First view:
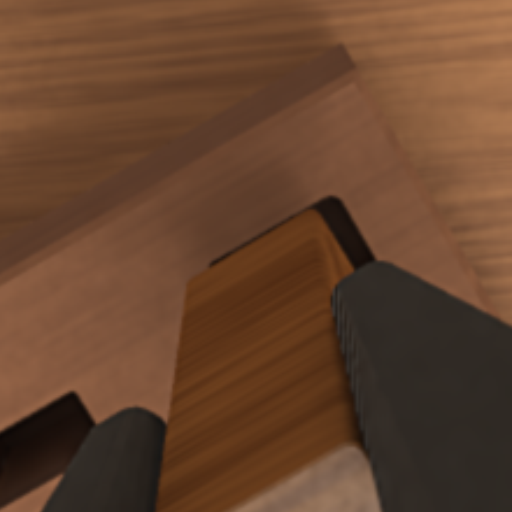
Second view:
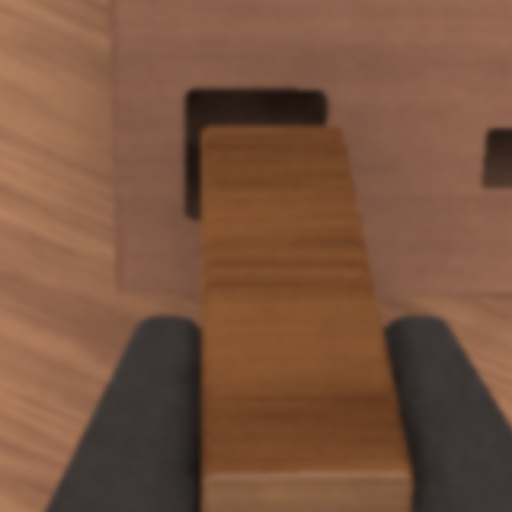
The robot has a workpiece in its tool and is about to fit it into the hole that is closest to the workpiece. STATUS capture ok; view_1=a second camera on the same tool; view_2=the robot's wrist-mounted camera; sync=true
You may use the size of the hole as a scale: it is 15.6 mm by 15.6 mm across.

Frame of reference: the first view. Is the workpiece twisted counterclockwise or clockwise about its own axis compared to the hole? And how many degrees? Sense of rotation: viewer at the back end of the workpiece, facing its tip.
1 degree counterclockwise
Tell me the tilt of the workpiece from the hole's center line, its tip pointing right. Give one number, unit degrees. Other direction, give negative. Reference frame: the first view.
1
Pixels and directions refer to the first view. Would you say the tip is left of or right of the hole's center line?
left
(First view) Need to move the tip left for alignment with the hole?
no
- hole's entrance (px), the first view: (307, 294)
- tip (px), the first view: (287, 308)
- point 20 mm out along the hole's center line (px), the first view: (317, 348)
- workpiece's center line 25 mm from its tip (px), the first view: (294, 385)
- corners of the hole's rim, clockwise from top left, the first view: (201, 267), (336, 190), (412, 320), (279, 396)
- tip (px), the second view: (272, 191)
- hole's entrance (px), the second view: (254, 156)
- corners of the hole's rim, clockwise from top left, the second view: (183, 87), (328, 89), (322, 222), (184, 221)
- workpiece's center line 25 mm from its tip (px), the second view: (281, 295)
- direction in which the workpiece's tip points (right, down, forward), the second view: [-0.02, -0.52, 0.85]
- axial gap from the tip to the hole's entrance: 6.6 mm
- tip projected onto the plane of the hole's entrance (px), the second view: (270, 168)
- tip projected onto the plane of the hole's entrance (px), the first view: (285, 291)
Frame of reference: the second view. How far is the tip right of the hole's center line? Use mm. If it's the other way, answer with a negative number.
1.7
